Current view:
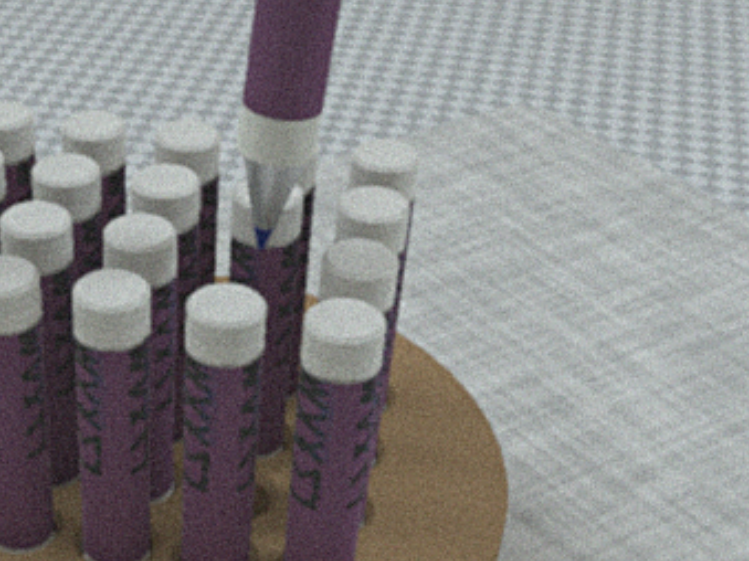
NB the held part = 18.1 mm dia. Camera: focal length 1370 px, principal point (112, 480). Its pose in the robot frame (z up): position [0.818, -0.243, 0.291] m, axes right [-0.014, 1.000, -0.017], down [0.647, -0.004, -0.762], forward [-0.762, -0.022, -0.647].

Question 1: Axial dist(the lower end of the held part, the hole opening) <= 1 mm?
no

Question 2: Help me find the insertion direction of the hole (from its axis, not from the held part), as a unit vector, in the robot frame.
[0.00, 0.00, -1.00]

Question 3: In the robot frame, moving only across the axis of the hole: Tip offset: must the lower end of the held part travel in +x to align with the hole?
no
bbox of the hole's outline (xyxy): [200, 470, 270, 515]

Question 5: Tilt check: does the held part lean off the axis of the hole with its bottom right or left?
left
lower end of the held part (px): (260, 247)

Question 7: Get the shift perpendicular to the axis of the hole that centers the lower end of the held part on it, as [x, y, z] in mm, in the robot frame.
[-2.8, -2.8, 0.0]
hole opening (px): (235, 492)
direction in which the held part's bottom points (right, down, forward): [-0.06, 0.77, 0.63]
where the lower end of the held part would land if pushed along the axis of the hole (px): (245, 499)
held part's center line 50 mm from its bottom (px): (291, 44)

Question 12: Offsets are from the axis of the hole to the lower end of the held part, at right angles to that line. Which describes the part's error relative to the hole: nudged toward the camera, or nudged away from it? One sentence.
It's nudged toward the camera.

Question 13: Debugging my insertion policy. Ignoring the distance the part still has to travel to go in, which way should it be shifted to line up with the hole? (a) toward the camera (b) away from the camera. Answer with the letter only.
b
